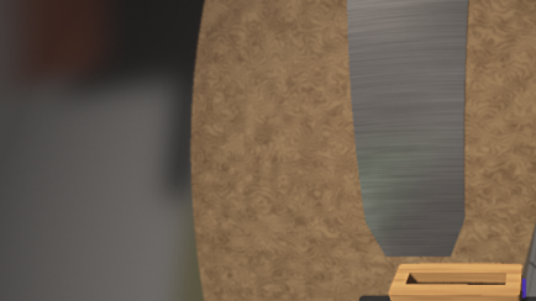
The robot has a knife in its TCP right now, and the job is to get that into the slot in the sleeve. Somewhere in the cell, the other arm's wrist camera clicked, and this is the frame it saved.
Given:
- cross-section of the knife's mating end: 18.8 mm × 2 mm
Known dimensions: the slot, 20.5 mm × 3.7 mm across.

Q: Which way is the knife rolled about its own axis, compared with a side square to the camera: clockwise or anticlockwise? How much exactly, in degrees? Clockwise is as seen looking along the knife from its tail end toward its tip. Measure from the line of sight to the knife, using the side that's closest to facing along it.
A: 13 degrees clockwise

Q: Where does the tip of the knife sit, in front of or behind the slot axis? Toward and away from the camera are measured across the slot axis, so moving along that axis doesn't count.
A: behind

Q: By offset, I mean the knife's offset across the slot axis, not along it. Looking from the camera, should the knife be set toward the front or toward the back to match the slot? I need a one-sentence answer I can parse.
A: It should be set toward the front.

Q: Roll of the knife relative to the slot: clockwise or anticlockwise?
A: anticlockwise

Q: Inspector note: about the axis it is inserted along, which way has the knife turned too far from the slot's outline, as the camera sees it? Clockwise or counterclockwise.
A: counterclockwise

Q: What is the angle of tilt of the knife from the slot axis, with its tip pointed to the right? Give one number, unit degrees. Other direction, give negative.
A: -5

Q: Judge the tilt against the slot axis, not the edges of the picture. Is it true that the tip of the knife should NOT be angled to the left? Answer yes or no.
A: yes

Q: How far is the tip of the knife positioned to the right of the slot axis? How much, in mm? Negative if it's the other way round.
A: -6.4

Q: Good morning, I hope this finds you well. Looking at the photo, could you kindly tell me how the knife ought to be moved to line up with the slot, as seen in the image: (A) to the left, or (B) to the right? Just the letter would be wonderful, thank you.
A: B

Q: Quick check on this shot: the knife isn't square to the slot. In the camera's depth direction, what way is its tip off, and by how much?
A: Toward the camera, 4°
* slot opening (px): [455, 278]
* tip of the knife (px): [418, 255]
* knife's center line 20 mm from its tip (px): [410, 157]
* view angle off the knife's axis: 59 degrees
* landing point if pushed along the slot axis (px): [423, 277]
